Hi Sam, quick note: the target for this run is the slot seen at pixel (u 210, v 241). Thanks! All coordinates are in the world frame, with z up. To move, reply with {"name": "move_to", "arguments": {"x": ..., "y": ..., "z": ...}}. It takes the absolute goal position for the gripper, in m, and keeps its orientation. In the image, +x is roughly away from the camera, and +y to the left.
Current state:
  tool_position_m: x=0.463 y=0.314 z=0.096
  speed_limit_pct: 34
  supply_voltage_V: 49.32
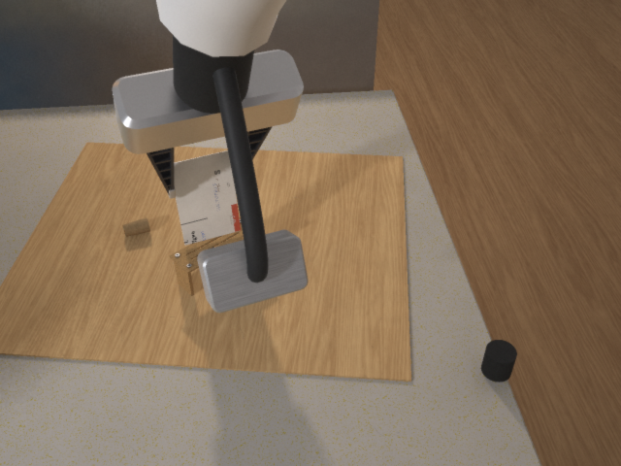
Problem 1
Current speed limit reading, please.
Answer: 34%

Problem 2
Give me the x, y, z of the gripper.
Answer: x=0.463 y=0.314 z=0.096
